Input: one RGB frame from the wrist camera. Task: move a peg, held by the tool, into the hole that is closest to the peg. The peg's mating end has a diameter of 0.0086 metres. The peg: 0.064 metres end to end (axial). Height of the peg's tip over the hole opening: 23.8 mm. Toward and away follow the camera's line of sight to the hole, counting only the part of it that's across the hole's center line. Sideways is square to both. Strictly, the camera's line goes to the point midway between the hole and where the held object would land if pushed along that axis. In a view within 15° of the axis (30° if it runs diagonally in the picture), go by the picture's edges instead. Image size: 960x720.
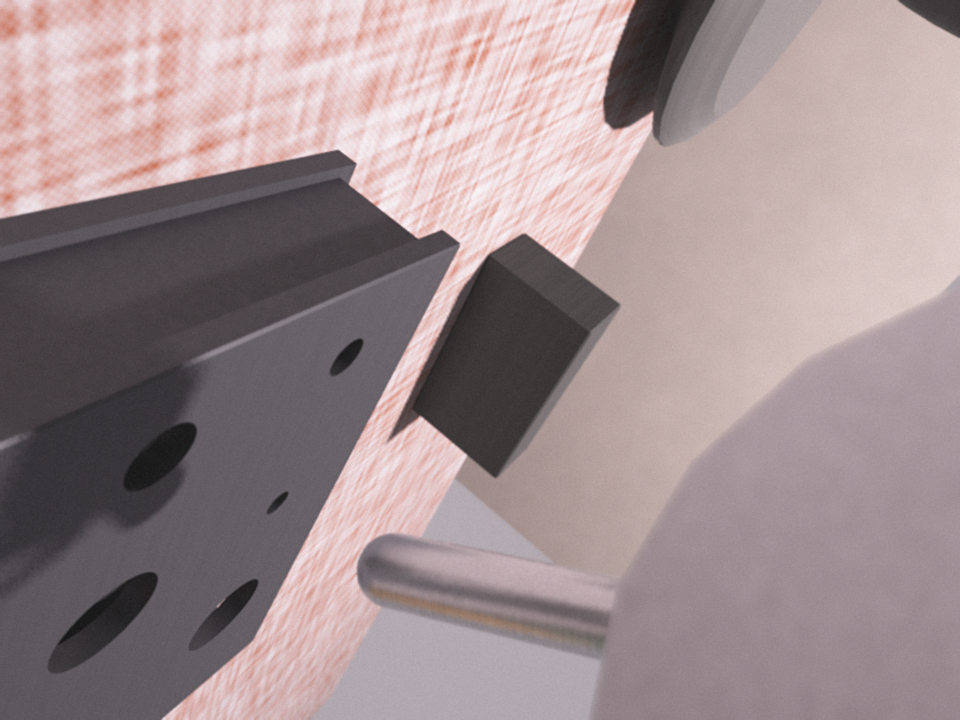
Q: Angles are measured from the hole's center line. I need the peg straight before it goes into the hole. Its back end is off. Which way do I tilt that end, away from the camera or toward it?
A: Away from the camera.
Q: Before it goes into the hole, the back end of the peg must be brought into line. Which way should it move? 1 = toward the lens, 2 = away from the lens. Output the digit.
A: 2
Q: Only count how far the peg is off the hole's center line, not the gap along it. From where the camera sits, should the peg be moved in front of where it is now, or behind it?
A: in front
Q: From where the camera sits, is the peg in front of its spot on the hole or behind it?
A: behind
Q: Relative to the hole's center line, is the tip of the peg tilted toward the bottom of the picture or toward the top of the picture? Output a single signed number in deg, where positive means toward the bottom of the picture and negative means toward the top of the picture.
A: 24
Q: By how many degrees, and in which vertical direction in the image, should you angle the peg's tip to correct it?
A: 24° up
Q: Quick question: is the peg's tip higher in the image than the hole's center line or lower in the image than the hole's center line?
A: higher
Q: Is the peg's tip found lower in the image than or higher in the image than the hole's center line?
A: higher
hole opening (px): [161, 457]
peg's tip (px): [362, 563]
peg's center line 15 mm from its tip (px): [478, 589]
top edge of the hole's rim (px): [194, 424]
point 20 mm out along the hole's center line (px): [288, 575]
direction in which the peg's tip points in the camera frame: [-0.91, -0.09, 0.40]
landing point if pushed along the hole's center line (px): [221, 435]
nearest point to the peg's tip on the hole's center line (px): [314, 599]
